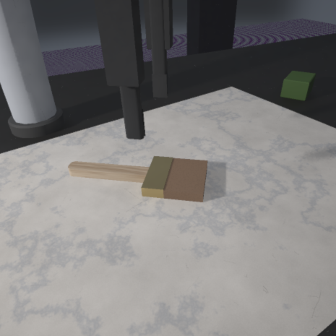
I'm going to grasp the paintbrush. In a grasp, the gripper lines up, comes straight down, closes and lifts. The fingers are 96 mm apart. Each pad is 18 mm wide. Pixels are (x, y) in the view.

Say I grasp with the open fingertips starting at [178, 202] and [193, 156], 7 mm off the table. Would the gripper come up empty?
No
